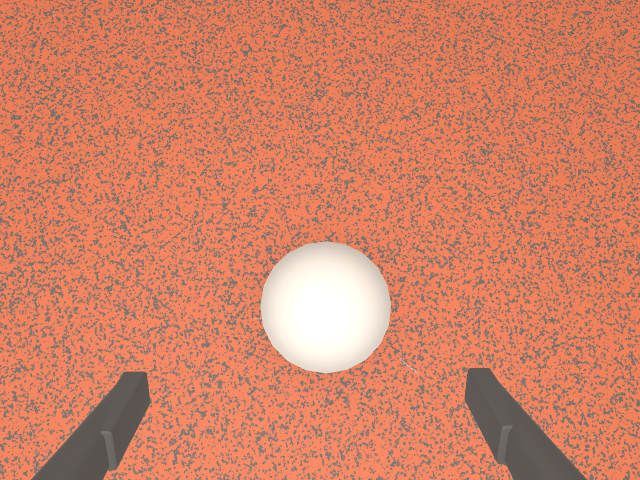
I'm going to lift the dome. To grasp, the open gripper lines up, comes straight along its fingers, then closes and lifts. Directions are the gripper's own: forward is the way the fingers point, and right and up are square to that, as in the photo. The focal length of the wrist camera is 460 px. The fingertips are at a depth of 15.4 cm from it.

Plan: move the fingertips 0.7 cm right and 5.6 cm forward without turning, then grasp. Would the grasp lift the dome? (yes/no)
no

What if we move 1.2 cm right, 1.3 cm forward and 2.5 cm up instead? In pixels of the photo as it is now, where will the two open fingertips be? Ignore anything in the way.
[189, 301] and [494, 299]

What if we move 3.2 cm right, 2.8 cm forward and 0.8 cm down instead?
[255, 362] and [518, 360]

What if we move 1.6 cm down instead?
[154, 428] and [460, 424]

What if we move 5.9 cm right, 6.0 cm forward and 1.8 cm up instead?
[320, 270] and [554, 269]
